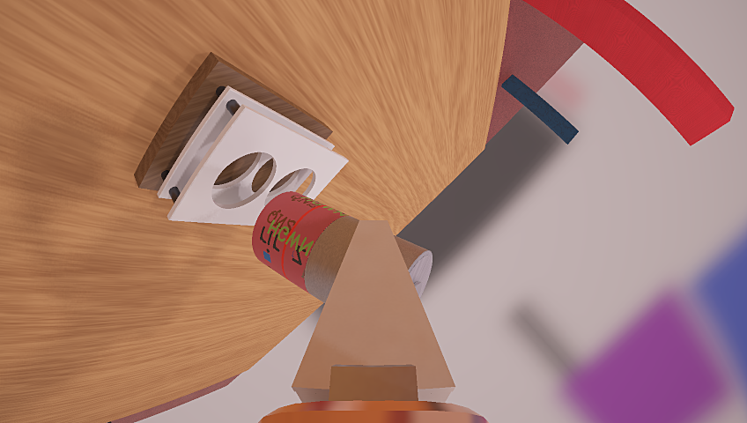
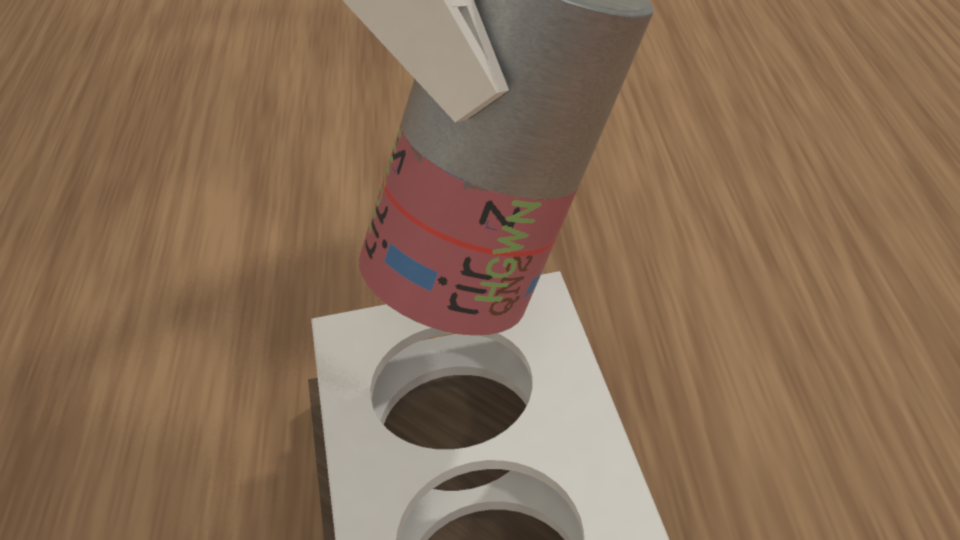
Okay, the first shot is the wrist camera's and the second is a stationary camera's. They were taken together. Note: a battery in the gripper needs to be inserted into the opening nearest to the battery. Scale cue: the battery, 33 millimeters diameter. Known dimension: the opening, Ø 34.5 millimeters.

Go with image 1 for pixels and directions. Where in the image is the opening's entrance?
(245, 181)
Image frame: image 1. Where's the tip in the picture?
(281, 228)
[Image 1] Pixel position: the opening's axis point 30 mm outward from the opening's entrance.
(279, 229)
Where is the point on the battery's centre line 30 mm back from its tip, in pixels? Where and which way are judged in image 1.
(337, 258)
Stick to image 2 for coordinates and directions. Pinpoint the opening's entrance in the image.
(451, 383)
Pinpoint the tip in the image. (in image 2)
(442, 282)
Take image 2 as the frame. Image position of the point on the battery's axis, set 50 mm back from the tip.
(533, 35)
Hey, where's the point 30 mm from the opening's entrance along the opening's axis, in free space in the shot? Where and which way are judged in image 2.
(438, 280)
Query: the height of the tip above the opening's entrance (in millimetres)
30 mm
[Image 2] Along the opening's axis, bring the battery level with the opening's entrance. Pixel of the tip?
(455, 385)
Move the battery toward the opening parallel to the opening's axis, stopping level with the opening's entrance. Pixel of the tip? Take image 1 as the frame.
(247, 180)
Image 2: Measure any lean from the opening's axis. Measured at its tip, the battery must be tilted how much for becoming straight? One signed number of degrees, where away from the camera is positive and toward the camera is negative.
+9°
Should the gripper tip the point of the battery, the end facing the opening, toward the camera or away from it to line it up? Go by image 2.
Away from it
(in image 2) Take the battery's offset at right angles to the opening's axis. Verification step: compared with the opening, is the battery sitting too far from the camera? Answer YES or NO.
NO
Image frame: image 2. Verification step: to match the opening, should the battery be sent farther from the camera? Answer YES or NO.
YES
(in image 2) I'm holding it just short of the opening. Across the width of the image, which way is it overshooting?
To the right.
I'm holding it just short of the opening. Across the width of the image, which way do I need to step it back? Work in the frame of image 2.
To the left.
